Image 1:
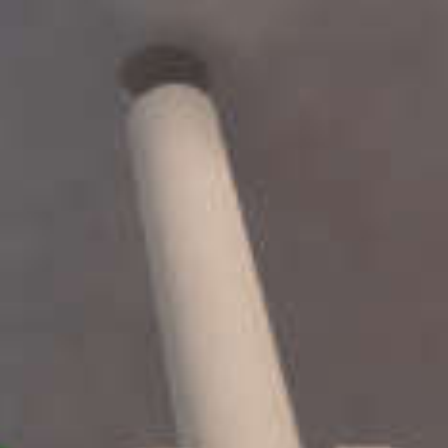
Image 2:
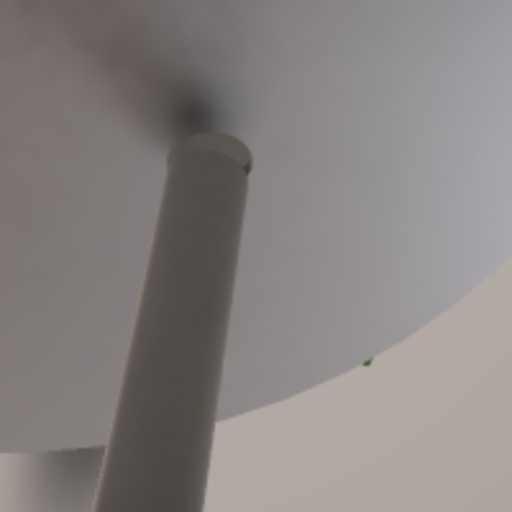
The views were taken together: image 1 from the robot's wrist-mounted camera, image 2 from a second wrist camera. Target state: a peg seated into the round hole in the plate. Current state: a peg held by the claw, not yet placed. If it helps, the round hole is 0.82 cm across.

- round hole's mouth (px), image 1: (165, 81)
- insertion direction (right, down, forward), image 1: [-0.01, -0.50, 0.86]
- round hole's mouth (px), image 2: (209, 163)
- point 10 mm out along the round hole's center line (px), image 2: (215, 244)
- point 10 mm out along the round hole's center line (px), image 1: (158, 156)
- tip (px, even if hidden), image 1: (170, 115)
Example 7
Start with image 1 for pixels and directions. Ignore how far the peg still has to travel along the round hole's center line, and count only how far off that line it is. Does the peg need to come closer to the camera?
Yes.
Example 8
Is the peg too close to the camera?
No.
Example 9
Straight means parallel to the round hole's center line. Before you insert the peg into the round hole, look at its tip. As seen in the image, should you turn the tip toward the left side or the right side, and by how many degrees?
The right side, 10 degrees
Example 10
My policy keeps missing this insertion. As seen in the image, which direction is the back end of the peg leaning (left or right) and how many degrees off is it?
Right, 10 degrees
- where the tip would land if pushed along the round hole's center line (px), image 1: (172, 93)
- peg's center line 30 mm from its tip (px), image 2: (157, 457)
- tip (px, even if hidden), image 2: (207, 176)
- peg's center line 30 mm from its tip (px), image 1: (228, 391)
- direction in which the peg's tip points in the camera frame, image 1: [-0.19, -0.50, 0.84]
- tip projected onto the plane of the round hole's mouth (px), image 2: (206, 153)
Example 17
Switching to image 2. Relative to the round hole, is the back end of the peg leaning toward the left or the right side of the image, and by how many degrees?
Toward the left side, 10 degrees
